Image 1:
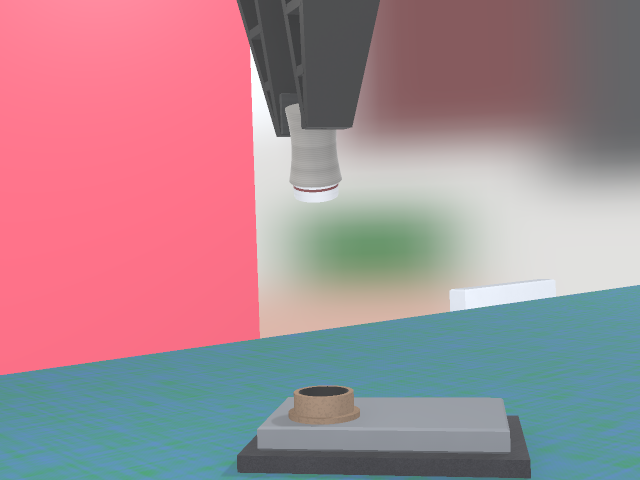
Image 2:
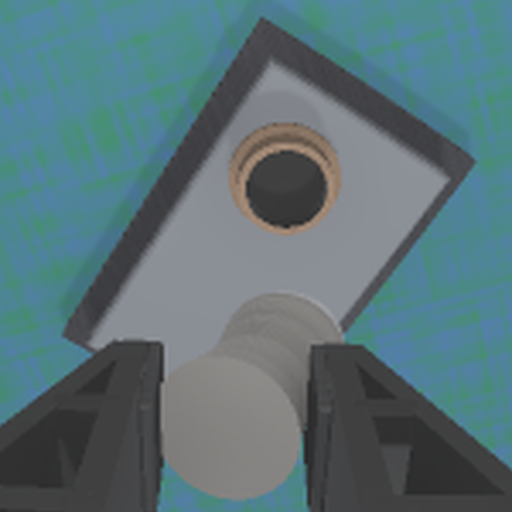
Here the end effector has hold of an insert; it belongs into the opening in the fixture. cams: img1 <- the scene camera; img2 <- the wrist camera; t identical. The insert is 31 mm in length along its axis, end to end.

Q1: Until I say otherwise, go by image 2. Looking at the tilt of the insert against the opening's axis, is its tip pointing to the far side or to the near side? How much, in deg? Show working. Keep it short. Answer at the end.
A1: Tip at [293, 341]
30 mm back along its center line: [226, 428]
If it were straight, that would be at [304, 468]
The difference has a component of 39.0 px to the near side
At about 7.03 px/mm, that's 39.0 / 7.03 = 5.5 mm
Its rear end leans asin(5.5 / 30) = 11° that way, so its tip points to the far side
Answer: Far side, 11°

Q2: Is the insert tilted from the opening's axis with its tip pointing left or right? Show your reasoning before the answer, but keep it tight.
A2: Tip at [293, 341]
30 mm back along its center line: [226, 428]
If it were straight, that would be at [304, 468]
The difference has a component of 73.7 px left
At about 8.68 px/mm, that's 73.7 / 8.68 = 8.5 mm
Its rear end leans asin(8.5 / 30) = 16° that way, so its tip points right
Answer: Right

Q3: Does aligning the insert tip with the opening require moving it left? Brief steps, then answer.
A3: Tip at [293, 341], opening at [286, 189]
Gap along the axis ≈ 67.7 mm
Pushed straight in, it lands at [276, 184]
Its miss has a component of 9.1 px left
Scale that way ≈ 4.71 px/mm
Offset = 9.1 / 4.71 = 1.9 mm
Answer: No

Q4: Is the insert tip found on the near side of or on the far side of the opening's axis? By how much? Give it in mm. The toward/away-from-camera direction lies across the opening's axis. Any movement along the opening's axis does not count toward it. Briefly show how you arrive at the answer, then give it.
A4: Image 2: tip at [293, 341], opening at [286, 189]
Image 1: tip at [316, 195], opening at [323, 391]
Let g be the gap along the axis, d the offset away from image 2's camera, and s the offset to the right in image 2
s ≈ -1.9 mm
In image 2 it looks 21.6 mm out along the axis: 0.34 g + 0.94 d + 0.01 s = 21.6
In image 1 it looks 65.9 mm out along the axis: 0.98 g + 0.1 d + 0.17 s = 65.9
Solving: g = 67.7 mm, d = -1.5 mm
Answer: Near side, 1.5 mm

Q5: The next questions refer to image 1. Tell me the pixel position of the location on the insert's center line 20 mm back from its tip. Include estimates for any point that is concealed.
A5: [313, 138]

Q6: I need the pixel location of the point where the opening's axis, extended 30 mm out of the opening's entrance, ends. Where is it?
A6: [320, 304]

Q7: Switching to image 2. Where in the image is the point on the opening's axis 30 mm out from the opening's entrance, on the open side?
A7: [294, 245]

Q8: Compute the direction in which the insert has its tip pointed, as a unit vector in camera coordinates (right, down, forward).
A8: [0.41, -0.30, 0.86]

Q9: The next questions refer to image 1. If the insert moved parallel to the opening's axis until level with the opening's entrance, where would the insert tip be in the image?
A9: [322, 392]
